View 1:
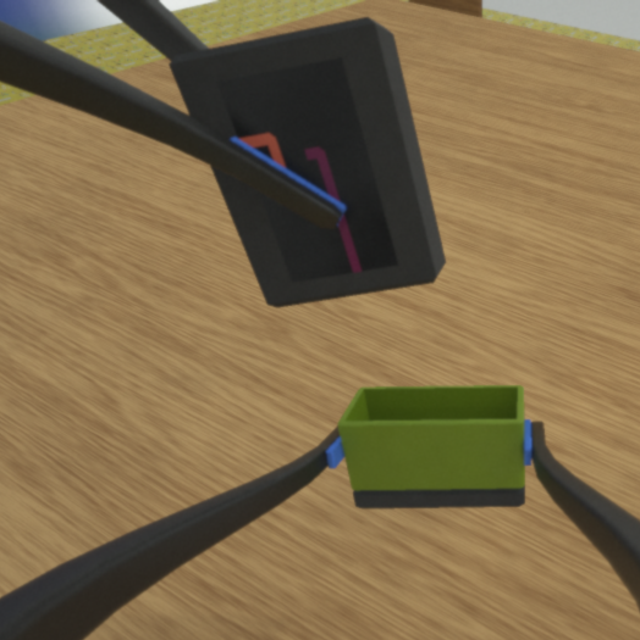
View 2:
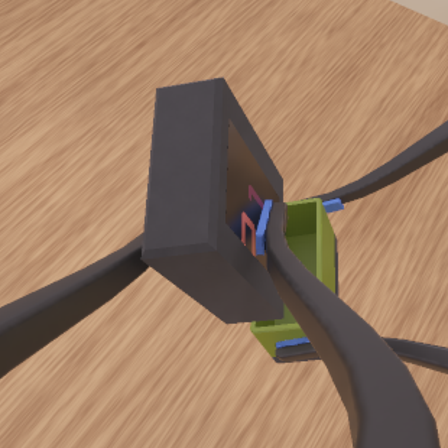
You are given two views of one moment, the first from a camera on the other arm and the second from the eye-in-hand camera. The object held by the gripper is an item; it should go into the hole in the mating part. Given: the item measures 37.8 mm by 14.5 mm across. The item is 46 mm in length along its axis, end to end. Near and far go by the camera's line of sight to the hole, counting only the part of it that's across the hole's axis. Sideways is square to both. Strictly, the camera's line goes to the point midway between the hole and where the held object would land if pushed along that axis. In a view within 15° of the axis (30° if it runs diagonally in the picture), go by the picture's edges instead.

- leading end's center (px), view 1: (361,288)
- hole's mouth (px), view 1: (436,403)
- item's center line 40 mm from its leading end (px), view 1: (296,80)
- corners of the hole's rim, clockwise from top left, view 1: (363,388), (517,386), (517,419), (344,421)
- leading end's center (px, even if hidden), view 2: (257,251)
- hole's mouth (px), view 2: (287,261)
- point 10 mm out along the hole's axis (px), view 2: (277,244)
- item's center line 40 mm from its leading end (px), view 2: (194,176)
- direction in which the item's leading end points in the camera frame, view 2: [0.21, 0.38, 0.90]
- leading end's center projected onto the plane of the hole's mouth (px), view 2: (289,302)
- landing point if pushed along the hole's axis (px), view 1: (381,405)
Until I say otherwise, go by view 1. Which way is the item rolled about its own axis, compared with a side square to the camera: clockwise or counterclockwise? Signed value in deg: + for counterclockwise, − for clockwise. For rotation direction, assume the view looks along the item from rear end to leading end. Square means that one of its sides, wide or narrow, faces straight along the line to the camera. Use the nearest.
-19
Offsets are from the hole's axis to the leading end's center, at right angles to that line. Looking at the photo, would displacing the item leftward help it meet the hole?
No
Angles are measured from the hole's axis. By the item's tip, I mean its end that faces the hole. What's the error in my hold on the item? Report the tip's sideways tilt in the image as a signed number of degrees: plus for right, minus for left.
8°
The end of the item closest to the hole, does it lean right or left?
It leans right.
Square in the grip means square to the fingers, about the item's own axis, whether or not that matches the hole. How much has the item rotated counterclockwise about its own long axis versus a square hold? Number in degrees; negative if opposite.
+2
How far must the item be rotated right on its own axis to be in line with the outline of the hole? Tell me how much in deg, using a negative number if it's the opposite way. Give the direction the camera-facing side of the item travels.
+1
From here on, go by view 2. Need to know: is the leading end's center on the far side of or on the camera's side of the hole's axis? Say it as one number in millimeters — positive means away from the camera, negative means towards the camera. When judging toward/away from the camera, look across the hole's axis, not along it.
-12.7
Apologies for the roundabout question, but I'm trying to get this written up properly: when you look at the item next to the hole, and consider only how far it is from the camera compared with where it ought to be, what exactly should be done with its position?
Move it farther from the camera
